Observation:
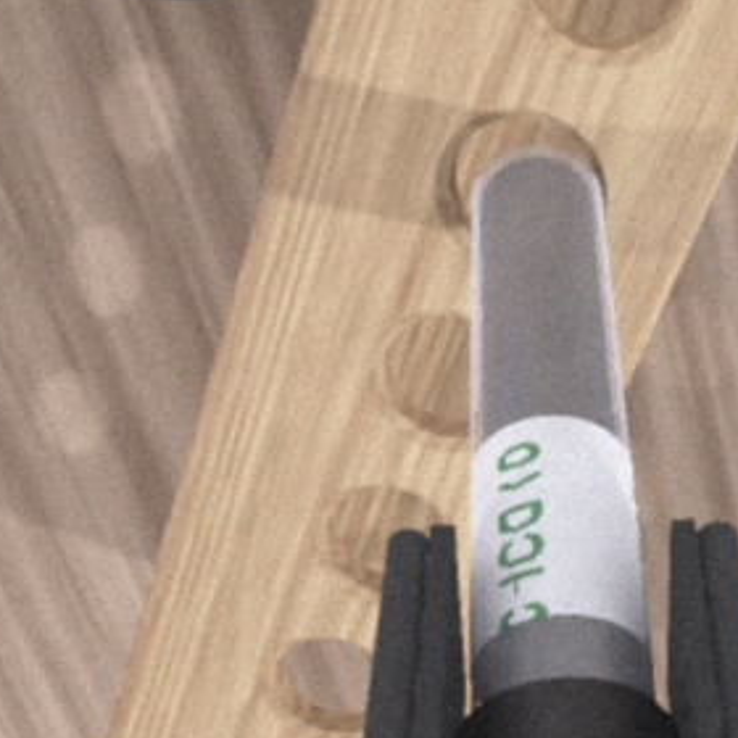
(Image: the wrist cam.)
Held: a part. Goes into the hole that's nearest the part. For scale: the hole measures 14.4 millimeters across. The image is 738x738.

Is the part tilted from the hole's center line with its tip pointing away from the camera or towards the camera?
towards
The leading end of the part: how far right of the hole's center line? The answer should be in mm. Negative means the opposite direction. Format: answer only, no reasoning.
1
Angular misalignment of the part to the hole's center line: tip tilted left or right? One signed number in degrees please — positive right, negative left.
-11
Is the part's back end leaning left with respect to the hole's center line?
no
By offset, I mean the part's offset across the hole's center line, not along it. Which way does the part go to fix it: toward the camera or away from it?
Away from the camera, 1 mm.
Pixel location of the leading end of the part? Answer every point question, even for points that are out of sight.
x=536, y=196
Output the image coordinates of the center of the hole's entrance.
x=520, y=193
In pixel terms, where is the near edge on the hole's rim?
x=543, y=126
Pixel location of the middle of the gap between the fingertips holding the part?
x=564, y=604
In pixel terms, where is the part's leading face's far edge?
x=518, y=243
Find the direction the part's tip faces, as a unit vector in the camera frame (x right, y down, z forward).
[-0.06, -0.68, 0.73]
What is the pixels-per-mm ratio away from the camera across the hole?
9.7
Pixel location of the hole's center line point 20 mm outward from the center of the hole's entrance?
x=491, y=276
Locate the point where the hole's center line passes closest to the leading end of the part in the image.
x=518, y=199
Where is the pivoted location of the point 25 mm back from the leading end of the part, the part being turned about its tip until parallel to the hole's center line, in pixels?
x=500, y=304
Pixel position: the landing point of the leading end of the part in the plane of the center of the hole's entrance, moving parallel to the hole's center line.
x=538, y=190
